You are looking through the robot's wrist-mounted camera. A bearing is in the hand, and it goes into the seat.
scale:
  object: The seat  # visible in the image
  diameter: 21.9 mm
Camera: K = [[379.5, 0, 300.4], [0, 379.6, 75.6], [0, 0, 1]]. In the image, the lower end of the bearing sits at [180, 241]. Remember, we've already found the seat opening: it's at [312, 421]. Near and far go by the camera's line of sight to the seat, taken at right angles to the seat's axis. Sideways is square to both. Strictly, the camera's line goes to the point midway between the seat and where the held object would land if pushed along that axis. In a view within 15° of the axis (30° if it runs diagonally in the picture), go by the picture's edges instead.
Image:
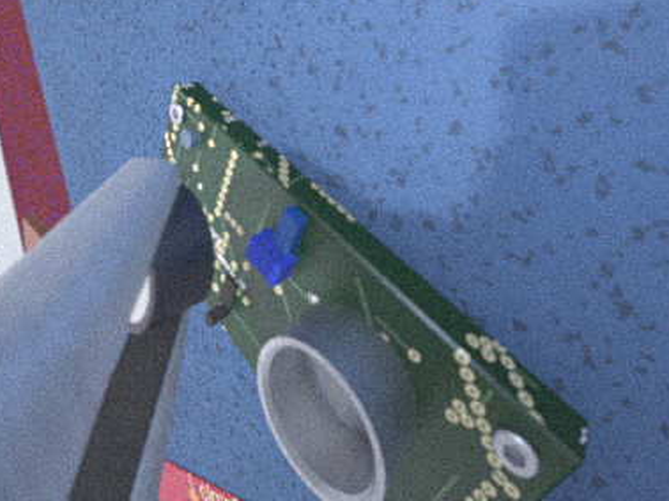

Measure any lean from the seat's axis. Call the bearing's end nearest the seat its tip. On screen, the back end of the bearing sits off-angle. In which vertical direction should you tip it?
Down
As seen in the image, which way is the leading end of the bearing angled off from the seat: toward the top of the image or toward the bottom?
bottom
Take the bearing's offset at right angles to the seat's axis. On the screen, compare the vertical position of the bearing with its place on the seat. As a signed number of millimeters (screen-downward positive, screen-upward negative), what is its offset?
-34.9 mm
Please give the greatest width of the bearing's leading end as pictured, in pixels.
124 px
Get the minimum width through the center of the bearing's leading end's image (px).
59 px
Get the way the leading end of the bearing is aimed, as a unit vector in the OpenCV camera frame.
[0.67, -0.02, 0.74]
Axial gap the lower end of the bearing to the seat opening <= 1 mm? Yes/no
No
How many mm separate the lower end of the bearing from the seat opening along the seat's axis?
8.1 mm
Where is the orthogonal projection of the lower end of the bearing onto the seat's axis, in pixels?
[277, 464]
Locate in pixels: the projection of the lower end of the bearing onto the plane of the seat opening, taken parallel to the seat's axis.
[217, 223]
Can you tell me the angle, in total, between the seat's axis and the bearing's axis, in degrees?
5 degrees
